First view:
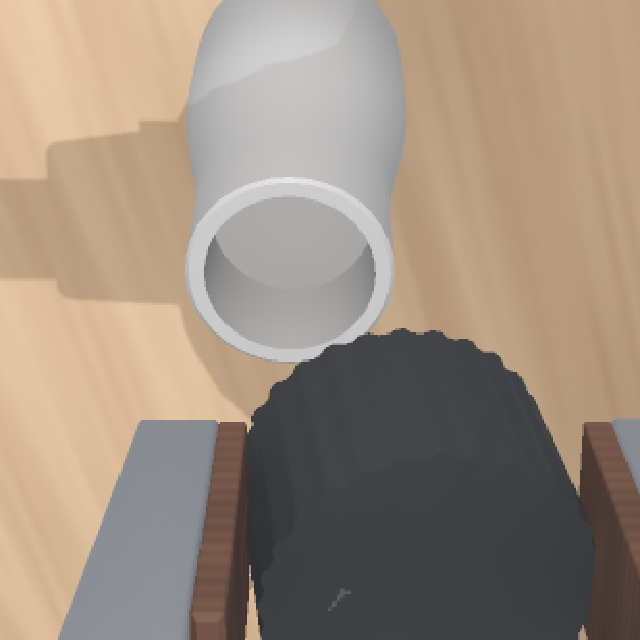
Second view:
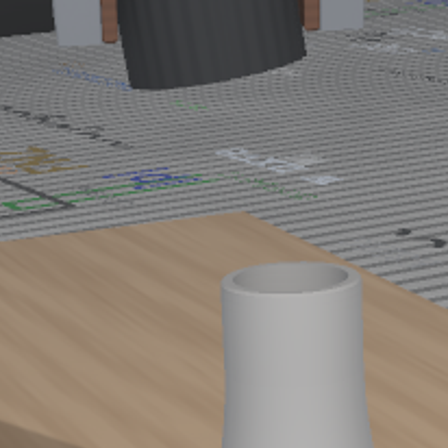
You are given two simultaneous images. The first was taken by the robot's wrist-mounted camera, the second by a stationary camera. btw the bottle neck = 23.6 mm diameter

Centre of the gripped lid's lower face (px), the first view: [392, 462]
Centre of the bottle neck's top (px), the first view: [289, 274]
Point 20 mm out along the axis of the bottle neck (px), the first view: [285, 365]
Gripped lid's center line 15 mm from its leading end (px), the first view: [421, 564]
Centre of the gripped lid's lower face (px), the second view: [218, 70]
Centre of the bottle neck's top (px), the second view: [290, 277]
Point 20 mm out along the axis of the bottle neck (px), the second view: [286, 157]
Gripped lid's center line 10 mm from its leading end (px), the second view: [207, 8]
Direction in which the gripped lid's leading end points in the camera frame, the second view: [0.18, 0.93, 0.32]
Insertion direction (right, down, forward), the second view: [0.05, 0.94, 0.34]
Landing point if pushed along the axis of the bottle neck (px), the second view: [228, 278]
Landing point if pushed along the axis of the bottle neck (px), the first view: [380, 290]
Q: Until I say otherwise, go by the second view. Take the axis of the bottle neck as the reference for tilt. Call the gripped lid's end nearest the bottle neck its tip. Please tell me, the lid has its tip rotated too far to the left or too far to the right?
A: Too far to the right.
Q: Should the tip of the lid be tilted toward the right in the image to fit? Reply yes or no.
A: no
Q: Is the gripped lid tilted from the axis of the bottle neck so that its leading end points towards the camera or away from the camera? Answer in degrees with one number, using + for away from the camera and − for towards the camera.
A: -0.7
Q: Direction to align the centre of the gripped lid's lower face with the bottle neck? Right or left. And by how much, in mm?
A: Right, 10.4 mm
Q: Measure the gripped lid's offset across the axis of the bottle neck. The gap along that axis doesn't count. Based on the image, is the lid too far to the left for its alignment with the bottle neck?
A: Yes
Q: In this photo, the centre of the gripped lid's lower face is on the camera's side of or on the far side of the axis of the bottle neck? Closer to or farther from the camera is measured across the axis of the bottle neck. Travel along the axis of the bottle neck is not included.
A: Far side
